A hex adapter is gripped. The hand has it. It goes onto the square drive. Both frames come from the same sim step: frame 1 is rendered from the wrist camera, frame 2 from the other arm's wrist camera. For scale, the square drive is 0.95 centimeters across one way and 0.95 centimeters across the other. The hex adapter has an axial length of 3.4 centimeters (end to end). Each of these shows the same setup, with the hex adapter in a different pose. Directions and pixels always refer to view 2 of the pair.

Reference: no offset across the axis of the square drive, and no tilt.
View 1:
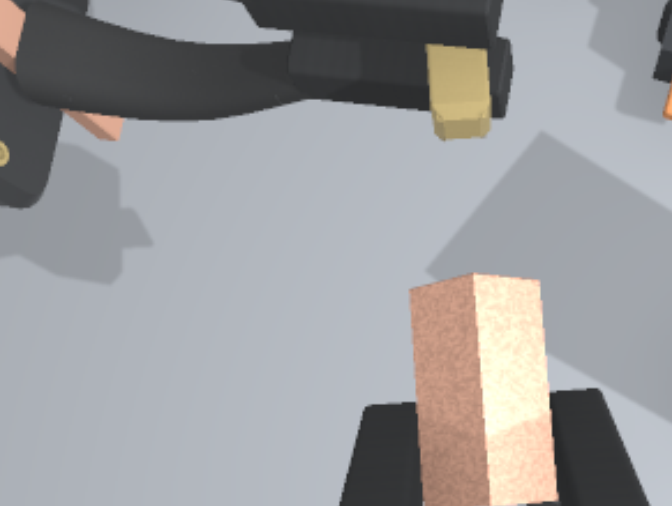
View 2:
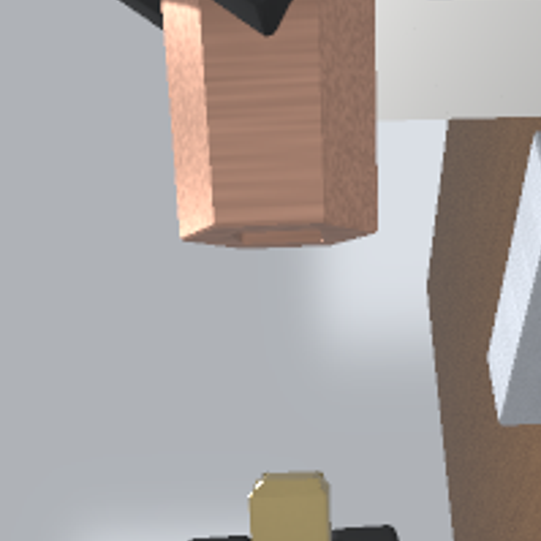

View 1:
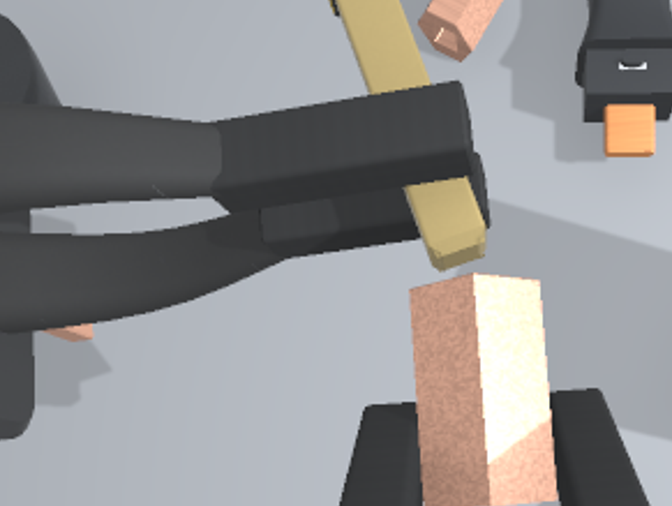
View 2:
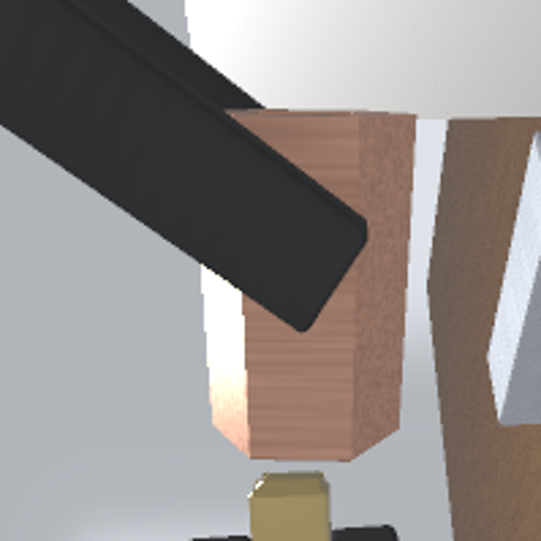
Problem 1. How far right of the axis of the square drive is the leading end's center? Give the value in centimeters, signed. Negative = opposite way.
+0.22

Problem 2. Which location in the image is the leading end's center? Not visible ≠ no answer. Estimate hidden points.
x=305, y=429

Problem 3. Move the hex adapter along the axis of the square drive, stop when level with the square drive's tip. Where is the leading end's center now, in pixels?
x=307, y=475

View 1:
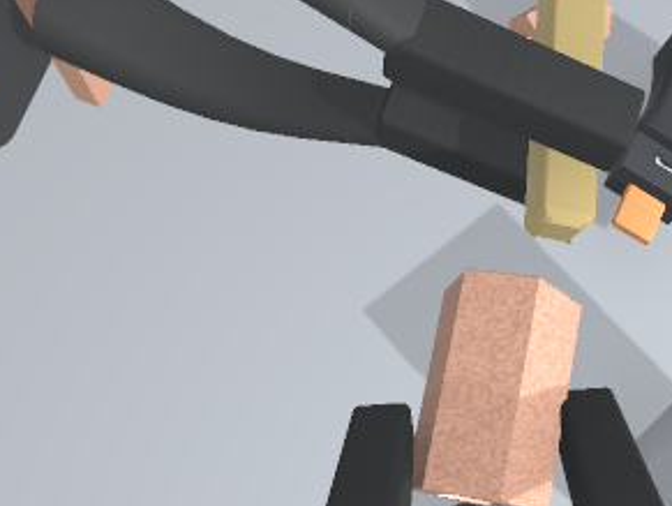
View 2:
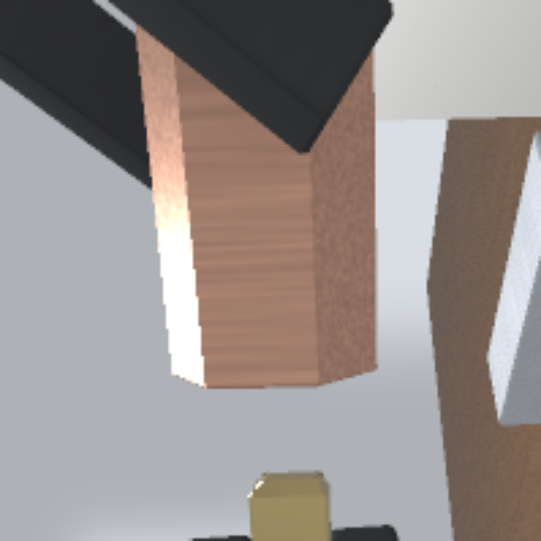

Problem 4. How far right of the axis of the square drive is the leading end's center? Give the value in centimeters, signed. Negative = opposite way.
-0.13

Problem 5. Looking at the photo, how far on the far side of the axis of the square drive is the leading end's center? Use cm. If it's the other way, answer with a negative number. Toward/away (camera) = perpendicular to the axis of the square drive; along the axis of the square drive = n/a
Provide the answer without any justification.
-0.76

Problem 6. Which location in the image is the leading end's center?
x=274, y=373

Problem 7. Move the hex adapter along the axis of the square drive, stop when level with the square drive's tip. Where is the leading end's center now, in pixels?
x=279, y=486

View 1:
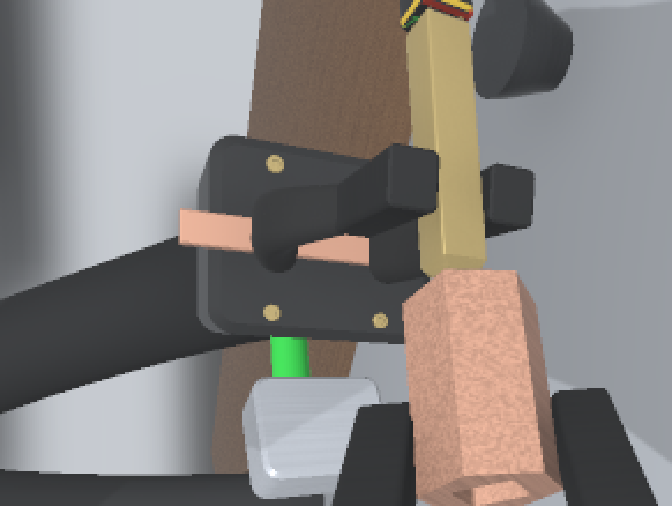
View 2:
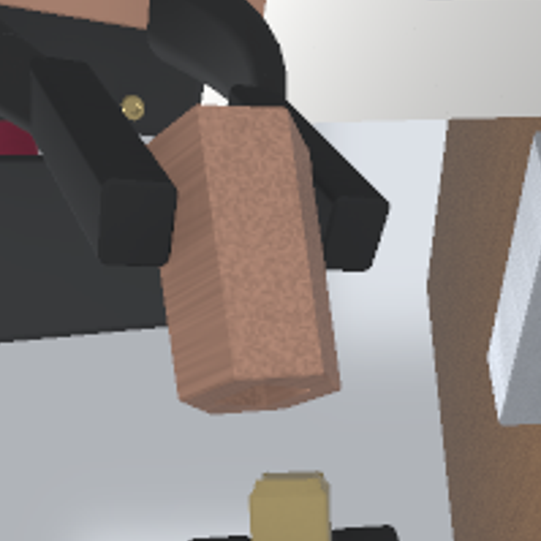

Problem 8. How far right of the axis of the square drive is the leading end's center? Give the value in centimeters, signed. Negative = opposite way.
-0.30

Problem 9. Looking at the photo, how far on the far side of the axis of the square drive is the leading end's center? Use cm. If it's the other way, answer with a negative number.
+1.23

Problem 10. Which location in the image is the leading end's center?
x=262, y=396

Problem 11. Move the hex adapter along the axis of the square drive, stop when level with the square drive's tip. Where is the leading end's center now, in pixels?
x=266, y=463

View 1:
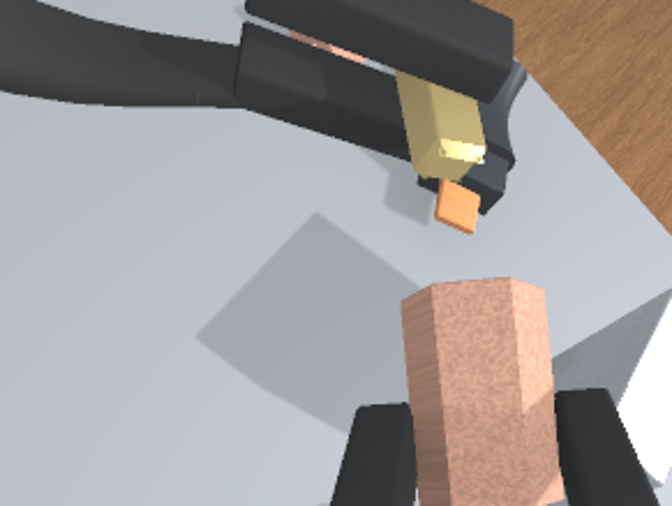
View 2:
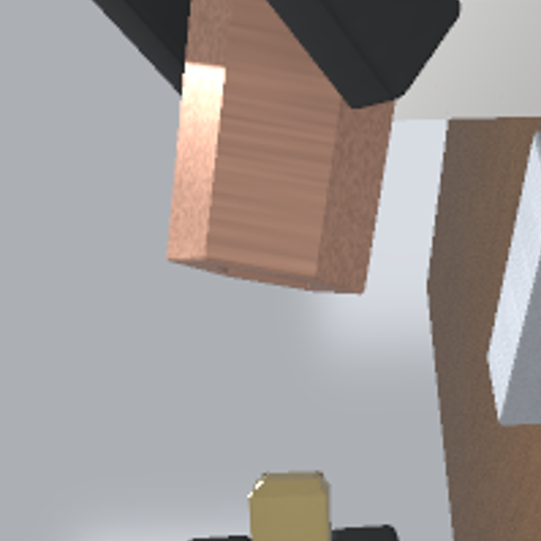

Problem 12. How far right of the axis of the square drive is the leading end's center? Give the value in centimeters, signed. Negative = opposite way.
-0.17

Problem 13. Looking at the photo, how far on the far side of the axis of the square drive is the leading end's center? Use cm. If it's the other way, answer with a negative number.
-0.17

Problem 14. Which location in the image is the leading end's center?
x=265, y=278

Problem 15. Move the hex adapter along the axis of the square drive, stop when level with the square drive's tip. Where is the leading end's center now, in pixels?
x=276, y=478

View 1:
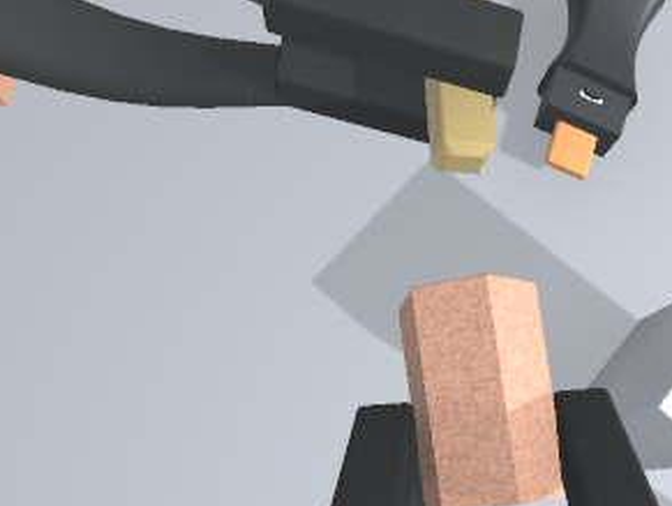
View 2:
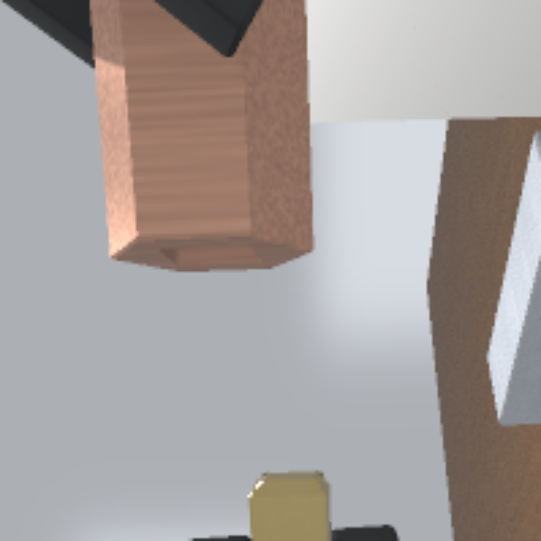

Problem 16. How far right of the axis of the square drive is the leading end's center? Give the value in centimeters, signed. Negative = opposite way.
-0.77

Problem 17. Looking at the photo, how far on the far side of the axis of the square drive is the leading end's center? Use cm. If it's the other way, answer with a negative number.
-0.27

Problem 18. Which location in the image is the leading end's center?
x=211, y=256

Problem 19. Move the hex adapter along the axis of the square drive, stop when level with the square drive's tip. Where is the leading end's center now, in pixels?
x=227, y=482
